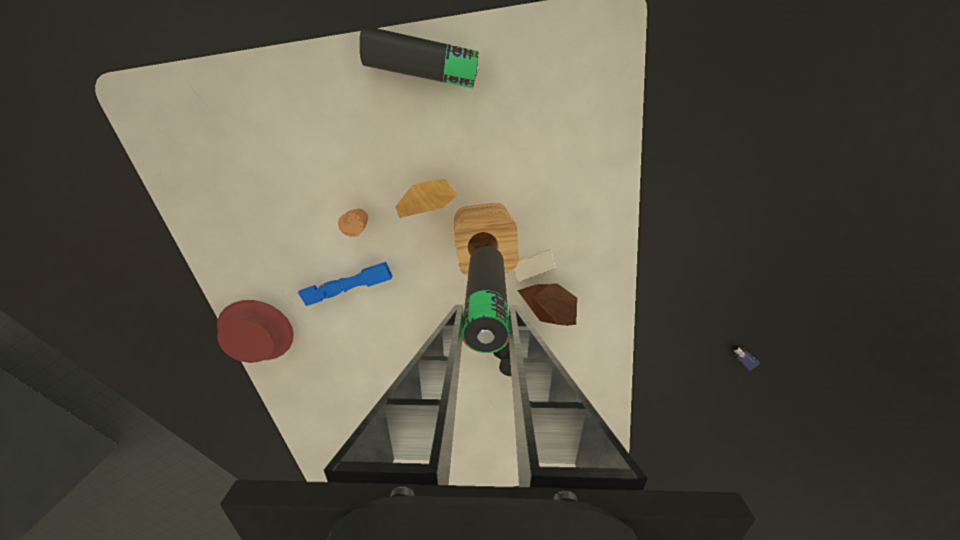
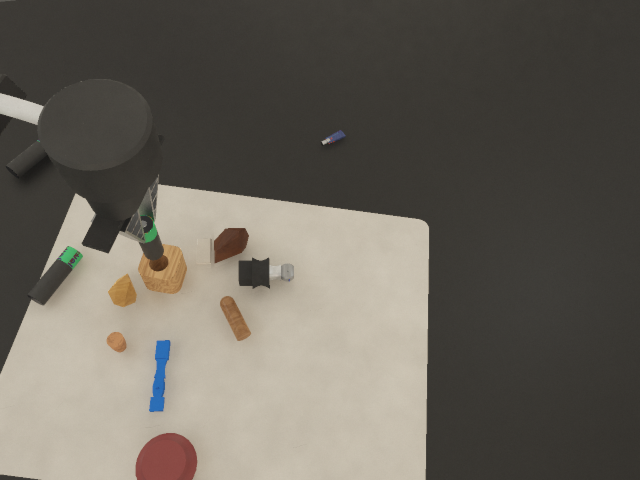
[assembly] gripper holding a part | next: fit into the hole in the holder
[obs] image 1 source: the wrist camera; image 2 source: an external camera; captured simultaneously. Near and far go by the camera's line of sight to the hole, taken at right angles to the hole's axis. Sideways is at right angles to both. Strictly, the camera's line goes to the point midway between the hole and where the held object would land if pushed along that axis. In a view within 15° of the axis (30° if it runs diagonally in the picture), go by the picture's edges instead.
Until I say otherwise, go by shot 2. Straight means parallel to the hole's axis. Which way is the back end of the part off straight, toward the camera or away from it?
Toward the camera, by 7.5°.
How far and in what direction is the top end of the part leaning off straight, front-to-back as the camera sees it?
7.5° toward the camera
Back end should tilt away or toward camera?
away
